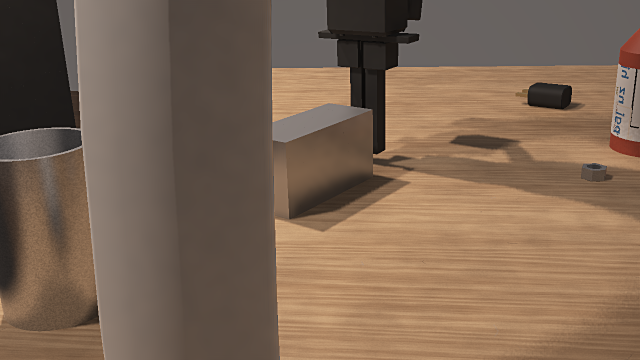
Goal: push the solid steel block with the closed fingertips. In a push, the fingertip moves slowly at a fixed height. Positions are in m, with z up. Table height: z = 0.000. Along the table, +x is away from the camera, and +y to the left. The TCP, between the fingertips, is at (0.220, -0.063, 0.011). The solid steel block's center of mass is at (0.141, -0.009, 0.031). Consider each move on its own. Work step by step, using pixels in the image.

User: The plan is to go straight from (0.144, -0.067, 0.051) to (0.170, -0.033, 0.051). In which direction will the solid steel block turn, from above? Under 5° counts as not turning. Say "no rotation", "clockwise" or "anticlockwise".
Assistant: Center of mass: (310, 156)
Path: (379, 131) to (337, 124)
Looking along the push, its line passes 0.038 m right of the center of mass.
Pushing on the right turns it counterclockwise.
Answer: anticlockwise

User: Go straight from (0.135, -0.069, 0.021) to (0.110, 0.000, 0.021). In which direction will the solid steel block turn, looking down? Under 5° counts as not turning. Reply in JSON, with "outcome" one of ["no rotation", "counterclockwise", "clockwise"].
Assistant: Center of mass: (310, 156)
Path: (382, 168) to (299, 181)
Looking along the push, its line passes 0.026 m left of the center of mass.
Pushing on the left turns it clockwise.
Answer: {"outcome": "clockwise"}

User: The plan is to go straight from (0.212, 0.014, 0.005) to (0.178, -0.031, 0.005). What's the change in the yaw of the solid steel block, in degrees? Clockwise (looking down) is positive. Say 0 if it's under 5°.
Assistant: Center of mass: (310, 156)
Path: (288, 160) to (336, 170)
Looking along the push, its line passes 0.043 m left of the center of mass.
Pushing on the left turns it clockwise.
Answer: 24

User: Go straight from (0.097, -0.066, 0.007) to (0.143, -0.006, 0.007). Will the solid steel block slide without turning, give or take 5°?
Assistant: Center of mass: (310, 156)
Path: (383, 199) to (309, 182)
The line of the push goes through the center of mass.
That leaves almost no lever to turn it.
Answer: Yes.

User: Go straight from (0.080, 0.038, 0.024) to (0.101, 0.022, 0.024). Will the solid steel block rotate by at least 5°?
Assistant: Center of mass: (310, 156)
Path: (249, 192) to (271, 182)
The line of the push goes through the center of mass.
That leaves almost no lever to turn it.
Answer: No.
